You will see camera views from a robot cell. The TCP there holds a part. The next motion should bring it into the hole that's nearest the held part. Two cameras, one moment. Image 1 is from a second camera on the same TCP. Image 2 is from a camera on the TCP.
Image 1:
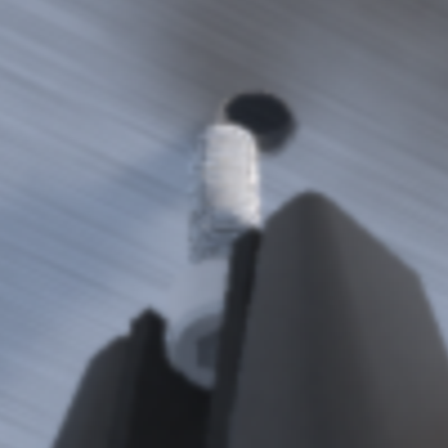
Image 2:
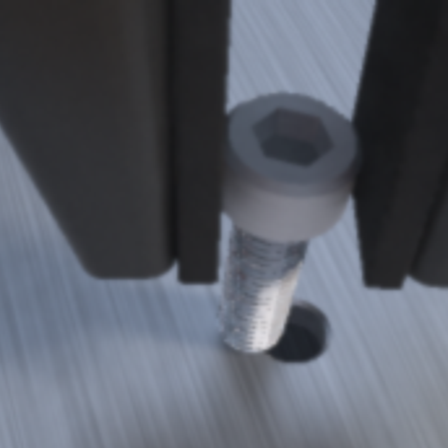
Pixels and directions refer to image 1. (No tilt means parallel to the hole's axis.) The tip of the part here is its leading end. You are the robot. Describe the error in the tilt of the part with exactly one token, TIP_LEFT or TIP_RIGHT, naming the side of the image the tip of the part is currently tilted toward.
TIP_LEFT
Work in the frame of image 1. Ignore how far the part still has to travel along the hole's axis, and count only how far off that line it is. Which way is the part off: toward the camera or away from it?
Away from the camera, 2.4 mm.
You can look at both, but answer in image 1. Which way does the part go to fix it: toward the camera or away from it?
Toward the camera, 2.4 mm.
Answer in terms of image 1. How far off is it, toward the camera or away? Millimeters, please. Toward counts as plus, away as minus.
-2.4 mm
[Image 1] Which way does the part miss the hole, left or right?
left
